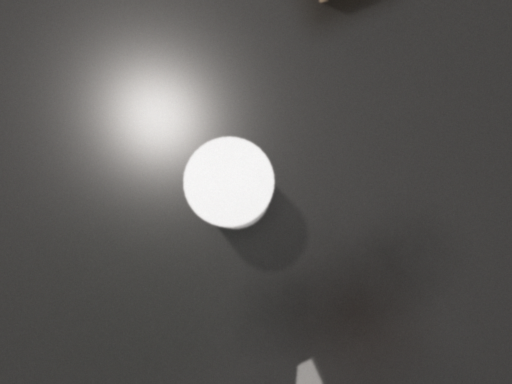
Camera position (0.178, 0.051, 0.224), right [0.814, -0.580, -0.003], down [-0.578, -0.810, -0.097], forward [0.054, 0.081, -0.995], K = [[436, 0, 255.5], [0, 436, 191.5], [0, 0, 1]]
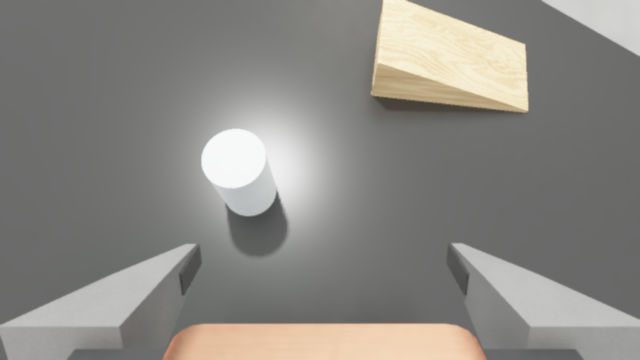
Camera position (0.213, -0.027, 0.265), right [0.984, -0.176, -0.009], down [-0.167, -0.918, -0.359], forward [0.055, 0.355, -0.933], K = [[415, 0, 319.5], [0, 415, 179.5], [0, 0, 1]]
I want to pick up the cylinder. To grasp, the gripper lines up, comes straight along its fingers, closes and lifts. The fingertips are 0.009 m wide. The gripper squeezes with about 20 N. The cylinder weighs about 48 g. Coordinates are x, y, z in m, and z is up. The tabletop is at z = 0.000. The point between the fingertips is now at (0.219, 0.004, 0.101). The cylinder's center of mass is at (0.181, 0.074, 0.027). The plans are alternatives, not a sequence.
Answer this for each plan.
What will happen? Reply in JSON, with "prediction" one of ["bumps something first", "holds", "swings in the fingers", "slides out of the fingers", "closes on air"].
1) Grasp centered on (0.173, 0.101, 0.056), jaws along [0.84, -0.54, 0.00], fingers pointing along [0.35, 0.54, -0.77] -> {"prediction": "slides out of the fingers"}
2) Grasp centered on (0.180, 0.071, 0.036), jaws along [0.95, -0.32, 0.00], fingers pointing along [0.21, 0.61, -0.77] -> {"prediction": "holds"}
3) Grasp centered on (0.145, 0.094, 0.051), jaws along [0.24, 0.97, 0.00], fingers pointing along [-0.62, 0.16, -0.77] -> {"prediction": "closes on air"}
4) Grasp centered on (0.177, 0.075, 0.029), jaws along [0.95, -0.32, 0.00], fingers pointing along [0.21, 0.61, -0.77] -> {"prediction": "holds"}
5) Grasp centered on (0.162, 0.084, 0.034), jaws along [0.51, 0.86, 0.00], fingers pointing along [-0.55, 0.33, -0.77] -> {"prediction": "holds"}
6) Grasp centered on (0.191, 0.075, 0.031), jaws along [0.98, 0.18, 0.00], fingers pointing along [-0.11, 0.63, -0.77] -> {"prediction": "holds"}
